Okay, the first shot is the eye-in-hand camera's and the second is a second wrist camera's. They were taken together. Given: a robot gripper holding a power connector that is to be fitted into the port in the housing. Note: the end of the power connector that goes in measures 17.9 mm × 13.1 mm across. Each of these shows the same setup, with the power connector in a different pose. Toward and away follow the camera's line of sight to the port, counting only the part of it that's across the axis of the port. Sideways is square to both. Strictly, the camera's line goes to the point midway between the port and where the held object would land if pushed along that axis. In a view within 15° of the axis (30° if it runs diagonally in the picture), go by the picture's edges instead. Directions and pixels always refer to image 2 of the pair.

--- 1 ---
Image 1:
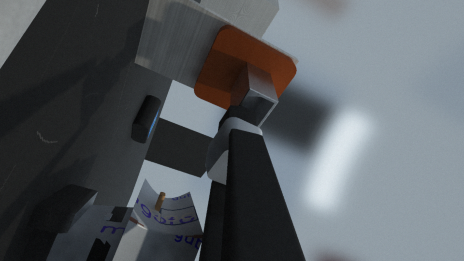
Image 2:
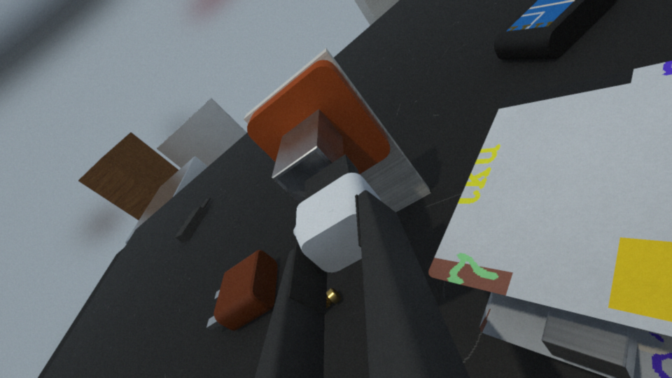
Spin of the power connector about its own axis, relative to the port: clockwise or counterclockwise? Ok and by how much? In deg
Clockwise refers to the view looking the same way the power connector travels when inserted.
1° clockwise
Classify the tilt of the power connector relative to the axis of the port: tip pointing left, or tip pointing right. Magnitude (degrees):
3° left
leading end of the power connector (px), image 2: (335, 179)
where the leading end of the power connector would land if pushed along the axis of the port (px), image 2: (335, 178)

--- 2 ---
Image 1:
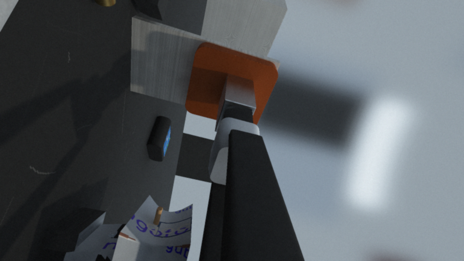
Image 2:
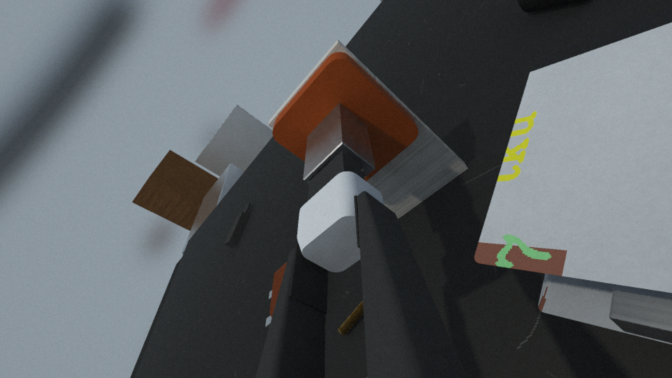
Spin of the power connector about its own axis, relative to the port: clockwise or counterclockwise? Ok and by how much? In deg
0°
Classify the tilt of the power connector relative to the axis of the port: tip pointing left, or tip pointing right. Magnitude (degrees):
0°
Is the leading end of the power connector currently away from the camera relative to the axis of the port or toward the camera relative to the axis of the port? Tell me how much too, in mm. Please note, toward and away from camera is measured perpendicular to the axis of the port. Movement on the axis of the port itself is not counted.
0.1 mm toward
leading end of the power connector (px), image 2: (338, 176)
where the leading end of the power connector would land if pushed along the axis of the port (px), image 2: (338, 174)

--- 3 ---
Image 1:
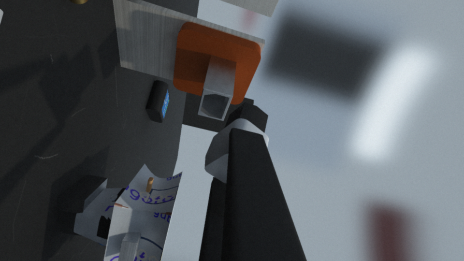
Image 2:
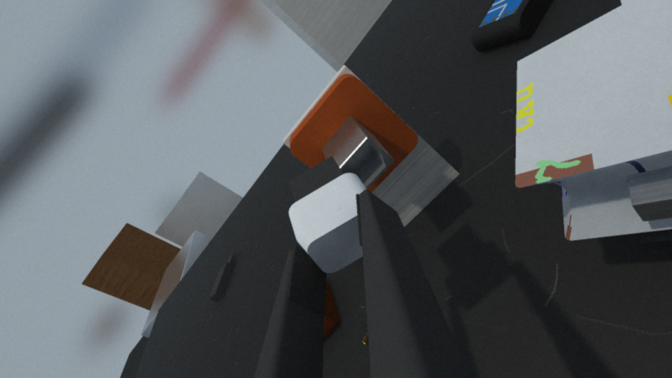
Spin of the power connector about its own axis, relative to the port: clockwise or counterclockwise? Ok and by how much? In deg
21° clockwise
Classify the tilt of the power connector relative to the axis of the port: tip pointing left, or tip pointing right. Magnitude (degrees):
5° left
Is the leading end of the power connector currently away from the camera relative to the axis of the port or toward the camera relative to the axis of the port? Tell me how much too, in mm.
9.0 mm toward
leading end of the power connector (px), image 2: (318, 181)
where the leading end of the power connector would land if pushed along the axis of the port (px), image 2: (314, 167)

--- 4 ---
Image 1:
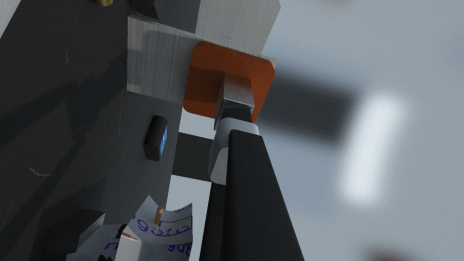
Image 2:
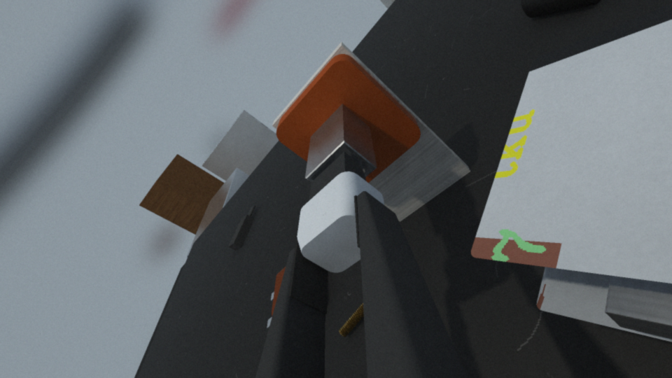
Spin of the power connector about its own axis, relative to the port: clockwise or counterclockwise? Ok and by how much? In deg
0°
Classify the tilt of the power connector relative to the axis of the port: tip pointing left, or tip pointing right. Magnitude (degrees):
0°
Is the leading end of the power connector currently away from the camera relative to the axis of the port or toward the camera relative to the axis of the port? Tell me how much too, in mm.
0.0 mm
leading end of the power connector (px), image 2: (340, 177)
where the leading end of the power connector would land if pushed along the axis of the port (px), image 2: (340, 173)
